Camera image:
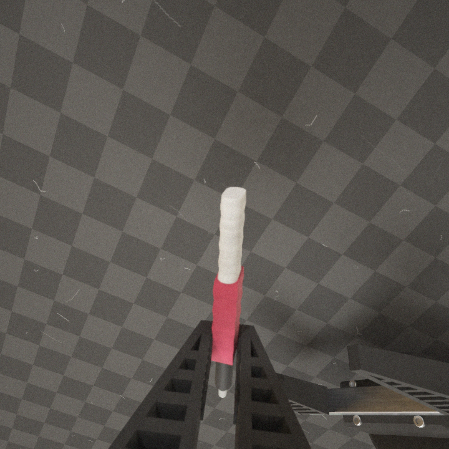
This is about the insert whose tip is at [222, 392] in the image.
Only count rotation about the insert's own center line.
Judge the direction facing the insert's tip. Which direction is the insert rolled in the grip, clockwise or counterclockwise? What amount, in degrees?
9.1° counterclockwise
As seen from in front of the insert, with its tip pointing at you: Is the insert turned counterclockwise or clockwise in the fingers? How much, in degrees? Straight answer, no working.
9.1° counterclockwise
